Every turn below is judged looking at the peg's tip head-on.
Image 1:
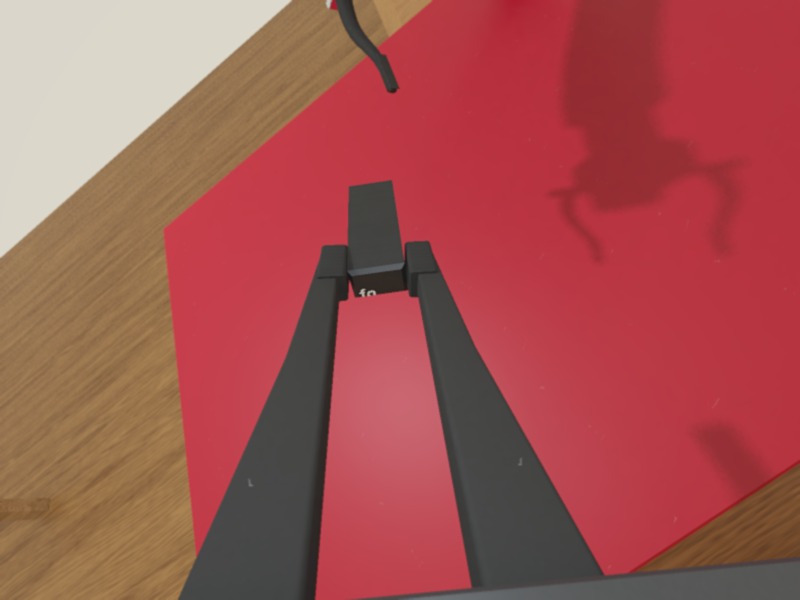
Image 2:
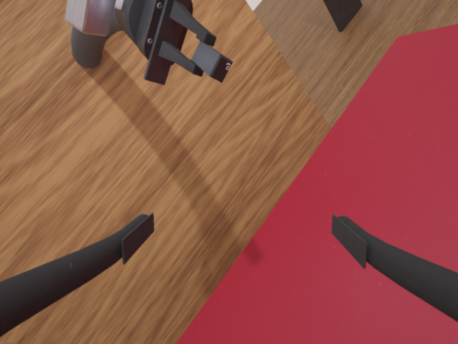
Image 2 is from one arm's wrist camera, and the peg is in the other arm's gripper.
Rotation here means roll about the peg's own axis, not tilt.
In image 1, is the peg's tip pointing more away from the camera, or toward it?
away
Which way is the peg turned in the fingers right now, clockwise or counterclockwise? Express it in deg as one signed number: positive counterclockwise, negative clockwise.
-7
